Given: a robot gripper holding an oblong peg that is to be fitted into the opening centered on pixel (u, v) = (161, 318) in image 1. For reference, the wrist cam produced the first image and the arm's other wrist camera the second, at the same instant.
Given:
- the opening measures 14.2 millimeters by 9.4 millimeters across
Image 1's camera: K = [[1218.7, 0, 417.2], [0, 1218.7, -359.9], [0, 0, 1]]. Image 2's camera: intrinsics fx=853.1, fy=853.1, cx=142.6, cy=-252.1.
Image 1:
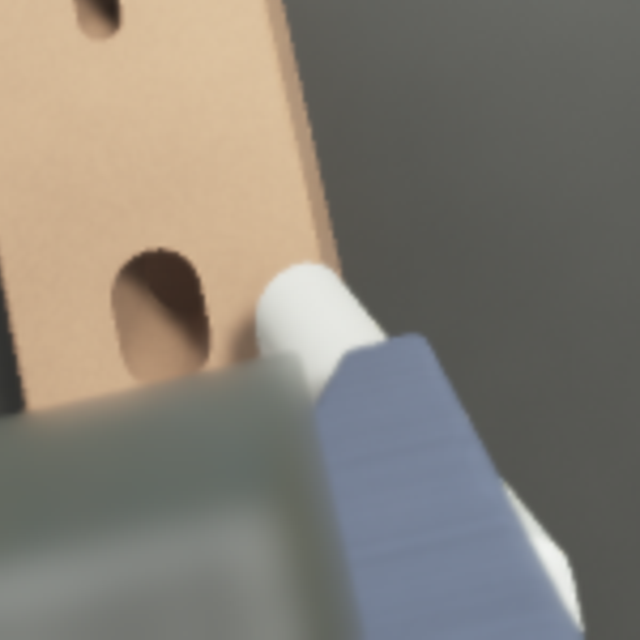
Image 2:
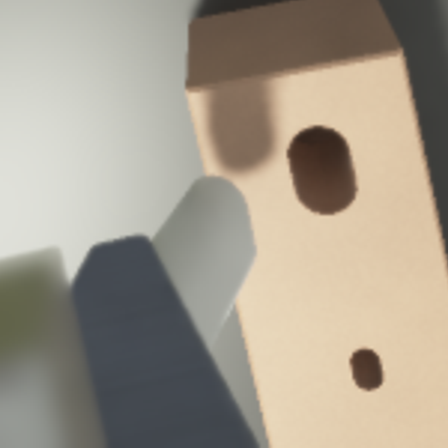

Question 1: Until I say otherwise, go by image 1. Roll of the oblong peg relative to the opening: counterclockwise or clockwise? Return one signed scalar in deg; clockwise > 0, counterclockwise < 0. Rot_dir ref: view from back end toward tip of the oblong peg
0

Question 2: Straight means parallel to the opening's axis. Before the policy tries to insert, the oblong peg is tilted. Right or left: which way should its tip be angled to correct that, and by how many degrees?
Right, 21 degrees

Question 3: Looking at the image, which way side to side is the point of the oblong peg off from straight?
Left

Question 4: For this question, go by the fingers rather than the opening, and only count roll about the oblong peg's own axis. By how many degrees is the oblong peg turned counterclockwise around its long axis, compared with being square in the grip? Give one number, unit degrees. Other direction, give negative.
0

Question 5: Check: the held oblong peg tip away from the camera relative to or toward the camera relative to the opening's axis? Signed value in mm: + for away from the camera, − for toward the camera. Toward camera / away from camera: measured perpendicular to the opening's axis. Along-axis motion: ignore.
-4.7

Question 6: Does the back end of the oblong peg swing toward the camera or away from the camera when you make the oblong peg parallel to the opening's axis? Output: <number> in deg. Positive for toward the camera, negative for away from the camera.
0
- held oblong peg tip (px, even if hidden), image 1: (303, 332)
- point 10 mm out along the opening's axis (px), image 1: (147, 365)
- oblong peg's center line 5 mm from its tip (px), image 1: (321, 358)
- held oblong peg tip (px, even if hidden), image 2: (223, 222)
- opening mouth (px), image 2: (322, 170)
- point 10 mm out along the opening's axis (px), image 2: (332, 214)
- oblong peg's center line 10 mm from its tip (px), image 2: (197, 264)
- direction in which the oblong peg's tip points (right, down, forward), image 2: [0.42, -0.03, 0.91]
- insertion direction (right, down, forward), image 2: [0.08, -0.11, 0.99]
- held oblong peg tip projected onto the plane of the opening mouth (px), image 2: (222, 180)
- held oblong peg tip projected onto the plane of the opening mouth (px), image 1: (304, 290)
